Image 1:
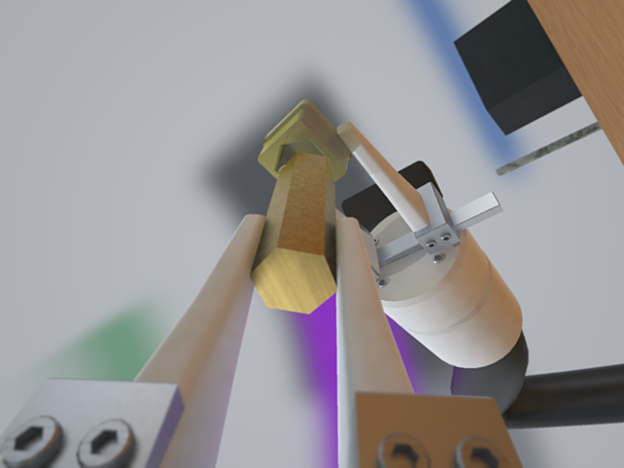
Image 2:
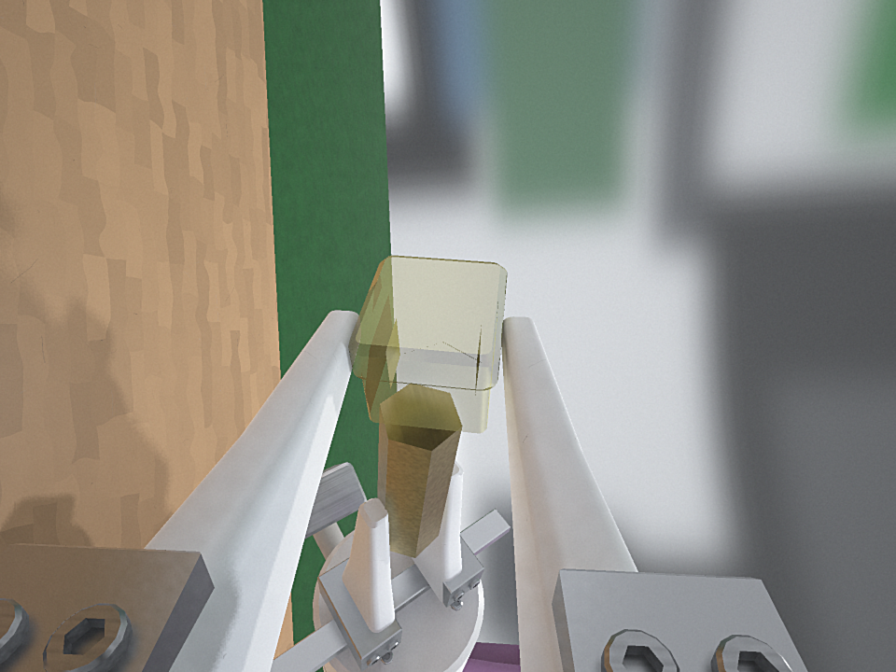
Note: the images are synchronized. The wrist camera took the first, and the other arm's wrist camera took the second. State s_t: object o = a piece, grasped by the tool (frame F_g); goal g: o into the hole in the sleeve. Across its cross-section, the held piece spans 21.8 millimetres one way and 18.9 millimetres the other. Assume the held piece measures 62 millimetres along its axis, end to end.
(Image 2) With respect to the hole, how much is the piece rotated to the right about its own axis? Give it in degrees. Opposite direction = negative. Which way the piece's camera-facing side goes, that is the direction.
24

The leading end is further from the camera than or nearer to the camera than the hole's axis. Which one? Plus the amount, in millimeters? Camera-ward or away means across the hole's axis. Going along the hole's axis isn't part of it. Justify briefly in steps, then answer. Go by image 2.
Image 2: leading end at [420, 414], hole at [436, 377]
Image 1: leading end at [307, 177], hole at [301, 165]
Let g be the gap along the axis, d the offset away from image 2's camera, and s the offset to the right in image 2
s ≈ -4.3 mm
In image 2 it looks 9.2 mm out along the axis: 0.67 g - 0.74 d - 0.02 s = 9.2
In image 1 it looks 3.5 mm across the axis (right is positive): -0.77 d - 0.64 s = 3.5
Solving: g = 12.5 mm, d = -1.0 mm
Final answer: nearer, 1.0 mm

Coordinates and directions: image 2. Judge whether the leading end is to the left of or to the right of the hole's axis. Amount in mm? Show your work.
Leading end at [420, 414], hole at [436, 377]
Gap along the axis ≈ 12.7 mm
Pushed straight in, it lands at [418, 381]
Its miss has a component of 18.2 px to the left
Scale that way ≈ 4.22 px/mm
Offset = 18.2 / 4.22 = 4.3 mm
Final answer: left, 4.3 mm

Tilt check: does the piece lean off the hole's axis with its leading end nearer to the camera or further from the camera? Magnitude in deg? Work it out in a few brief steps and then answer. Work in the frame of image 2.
Leading end at [420, 414]
50 mm back along its center line: [409, 509]
If it were straight, that would be at [427, 511]
The difference has a component of 2.8 px further from the camera
At about 2.9 px/mm, that's 2.8 / 2.9 = 1.0 mm
Its back end leans asin(1.0 / 50) = 1° that way, so its leading end points nearer to the camera
Final answer: nearer, 1°
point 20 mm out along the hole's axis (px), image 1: [293, 189]
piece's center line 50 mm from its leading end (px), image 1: [297, 252]
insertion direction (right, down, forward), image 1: [0.13, -0.61, 0.78]
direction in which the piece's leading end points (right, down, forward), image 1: [0.04, -0.55, 0.83]
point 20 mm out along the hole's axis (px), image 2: [438, 428]
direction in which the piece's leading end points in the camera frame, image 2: [0.11, -0.71, -0.70]
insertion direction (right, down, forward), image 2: [-0.01, -0.72, -0.69]
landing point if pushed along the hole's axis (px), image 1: [311, 162]
